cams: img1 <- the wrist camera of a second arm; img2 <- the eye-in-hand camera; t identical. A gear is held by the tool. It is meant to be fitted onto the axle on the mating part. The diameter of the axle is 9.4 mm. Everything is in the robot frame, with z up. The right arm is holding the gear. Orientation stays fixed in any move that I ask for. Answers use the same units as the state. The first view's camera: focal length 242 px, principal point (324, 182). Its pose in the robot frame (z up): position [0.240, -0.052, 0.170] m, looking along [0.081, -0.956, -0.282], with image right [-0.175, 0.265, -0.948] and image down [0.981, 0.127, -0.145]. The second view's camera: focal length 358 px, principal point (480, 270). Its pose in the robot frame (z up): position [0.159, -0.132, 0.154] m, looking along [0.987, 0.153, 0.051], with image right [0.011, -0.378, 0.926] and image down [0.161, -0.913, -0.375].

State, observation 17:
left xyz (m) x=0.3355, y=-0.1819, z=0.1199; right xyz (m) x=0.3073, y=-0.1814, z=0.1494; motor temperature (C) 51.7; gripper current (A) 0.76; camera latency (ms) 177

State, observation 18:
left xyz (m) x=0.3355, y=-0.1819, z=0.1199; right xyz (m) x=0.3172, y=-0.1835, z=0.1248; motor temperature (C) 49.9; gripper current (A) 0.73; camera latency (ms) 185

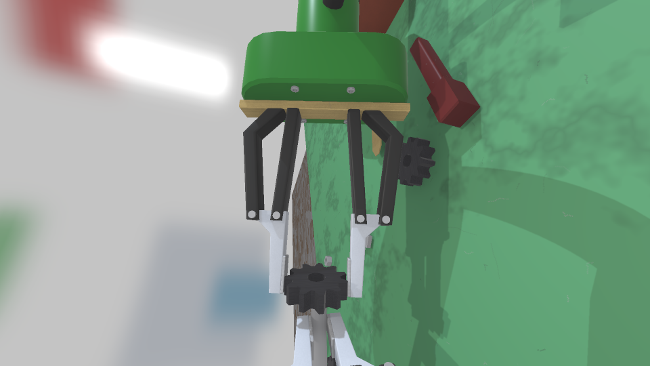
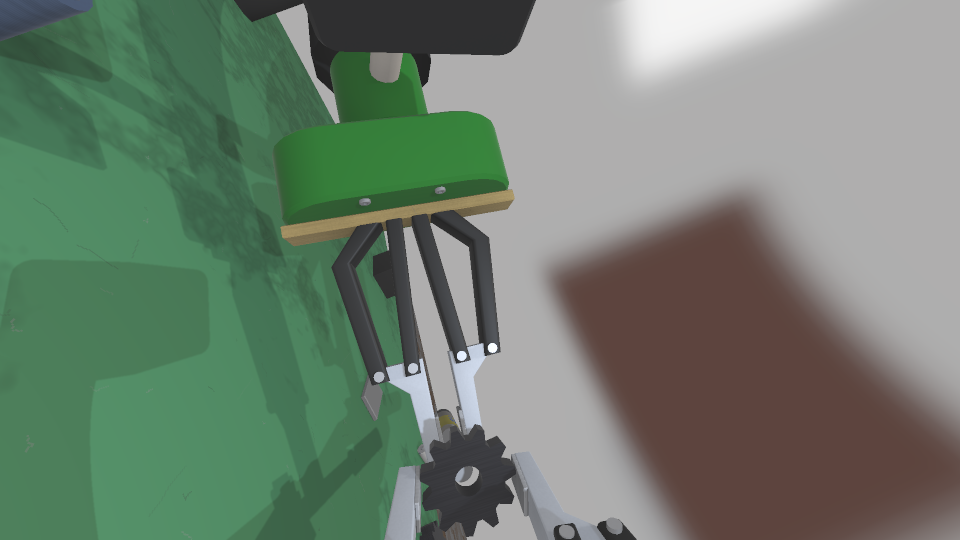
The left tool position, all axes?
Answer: x=0.3355, y=-0.1819, z=0.1199

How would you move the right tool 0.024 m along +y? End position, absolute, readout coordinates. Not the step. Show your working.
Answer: Now at x=0.3172, y=-0.1835, z=0.1248
Move by x=0.0000, y=0.0240, z=0.0000
x: 0.3172 + 0.0000 = 0.3172
y: -0.1835 + 0.0240 = -0.1595
z: 0.1248 + 0.0000 = 0.1248
Final answer: x=0.3172, y=-0.1595, z=0.1248

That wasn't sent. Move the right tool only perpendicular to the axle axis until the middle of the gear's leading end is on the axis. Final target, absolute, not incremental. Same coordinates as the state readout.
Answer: x=0.3169, y=-0.1825, z=0.1234
